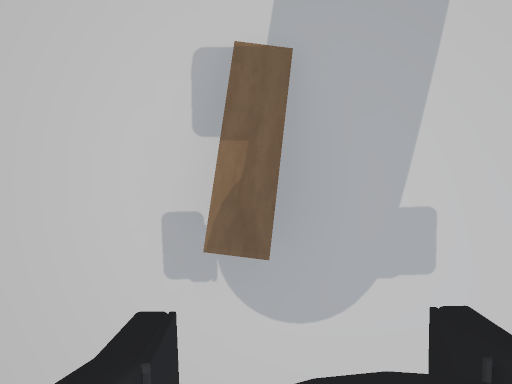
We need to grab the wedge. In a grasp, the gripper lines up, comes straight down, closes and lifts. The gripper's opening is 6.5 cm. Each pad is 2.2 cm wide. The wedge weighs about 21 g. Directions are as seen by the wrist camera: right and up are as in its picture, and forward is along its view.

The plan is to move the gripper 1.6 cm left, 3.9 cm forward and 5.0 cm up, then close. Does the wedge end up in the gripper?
No

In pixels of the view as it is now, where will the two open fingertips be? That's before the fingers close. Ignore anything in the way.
(150, 169) and (336, 165)

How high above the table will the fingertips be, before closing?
3.4 cm
